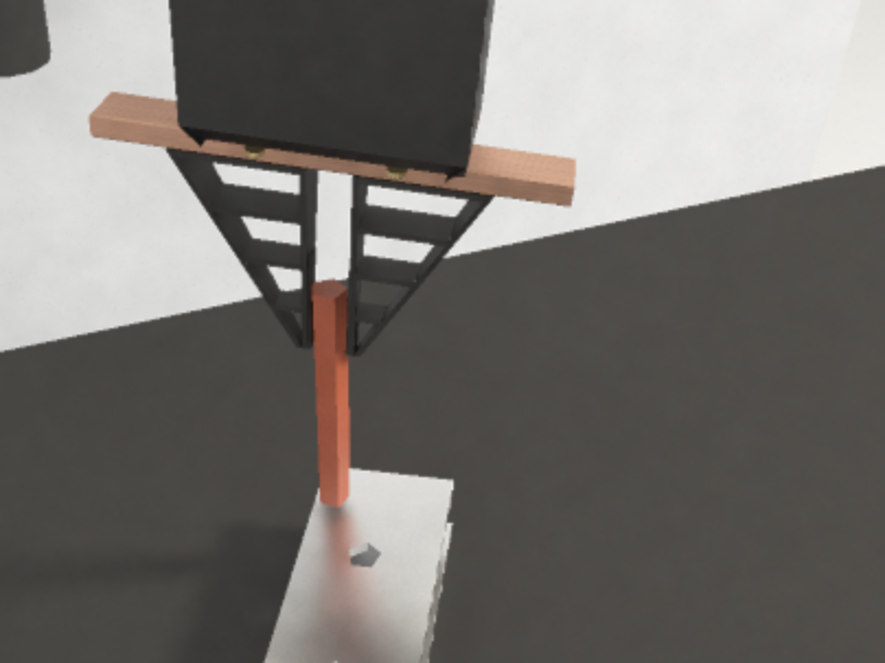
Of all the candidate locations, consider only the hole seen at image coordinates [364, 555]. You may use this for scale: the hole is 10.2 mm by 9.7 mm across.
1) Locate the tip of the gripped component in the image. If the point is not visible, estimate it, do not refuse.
(333, 496)

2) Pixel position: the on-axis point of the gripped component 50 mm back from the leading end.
(330, 373)

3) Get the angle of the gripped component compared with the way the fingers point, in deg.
3°

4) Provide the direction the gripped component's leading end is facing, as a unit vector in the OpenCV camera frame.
[-0.05, 0.75, 0.66]

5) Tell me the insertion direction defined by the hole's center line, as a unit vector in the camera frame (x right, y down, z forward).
[-0.02, 0.72, 0.69]

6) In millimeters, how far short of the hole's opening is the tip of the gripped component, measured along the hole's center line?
4 mm

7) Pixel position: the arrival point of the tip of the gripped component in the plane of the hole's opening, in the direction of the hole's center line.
(334, 504)

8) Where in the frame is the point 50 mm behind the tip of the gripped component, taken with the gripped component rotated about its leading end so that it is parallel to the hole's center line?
(323, 377)

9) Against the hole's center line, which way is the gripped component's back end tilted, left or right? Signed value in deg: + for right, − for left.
2

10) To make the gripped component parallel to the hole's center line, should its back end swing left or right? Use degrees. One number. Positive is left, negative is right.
2

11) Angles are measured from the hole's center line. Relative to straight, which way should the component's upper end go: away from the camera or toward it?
Its upper end should go toward the camera.

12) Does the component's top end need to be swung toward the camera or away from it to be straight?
The top end needs to be swung toward the camera.

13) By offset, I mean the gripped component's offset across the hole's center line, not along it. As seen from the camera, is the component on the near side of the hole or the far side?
far

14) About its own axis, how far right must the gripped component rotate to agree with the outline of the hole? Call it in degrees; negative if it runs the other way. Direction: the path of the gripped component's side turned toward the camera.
4

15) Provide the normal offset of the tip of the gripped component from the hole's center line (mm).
24 mm
